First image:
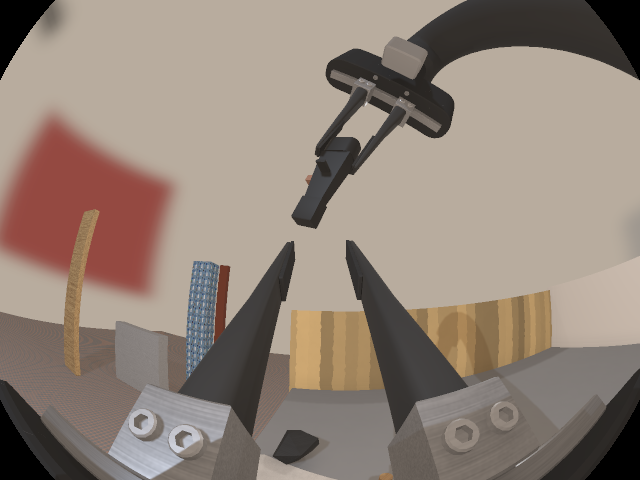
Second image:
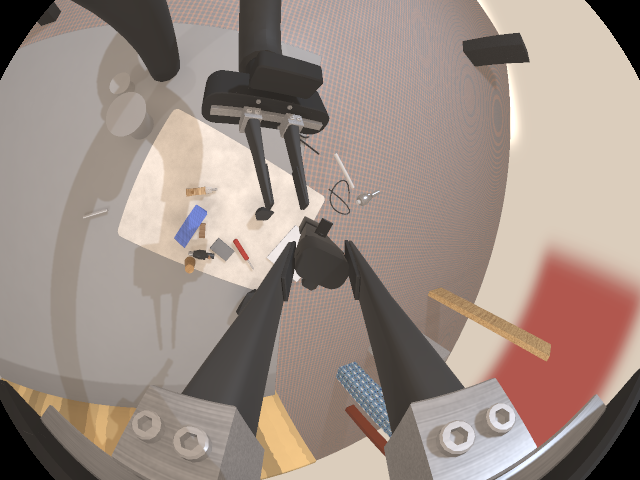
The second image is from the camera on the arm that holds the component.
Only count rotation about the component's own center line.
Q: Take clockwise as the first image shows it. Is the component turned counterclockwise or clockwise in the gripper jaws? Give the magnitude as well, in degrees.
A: counterclockwise, 30.0 deg

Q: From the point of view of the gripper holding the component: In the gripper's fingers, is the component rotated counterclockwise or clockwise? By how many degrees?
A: clockwise, 30.0 deg

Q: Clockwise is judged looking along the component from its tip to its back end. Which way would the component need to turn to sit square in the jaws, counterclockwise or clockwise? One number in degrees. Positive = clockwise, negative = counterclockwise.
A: 30.0

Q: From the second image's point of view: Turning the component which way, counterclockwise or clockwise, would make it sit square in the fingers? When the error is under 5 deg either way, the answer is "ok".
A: counterclockwise
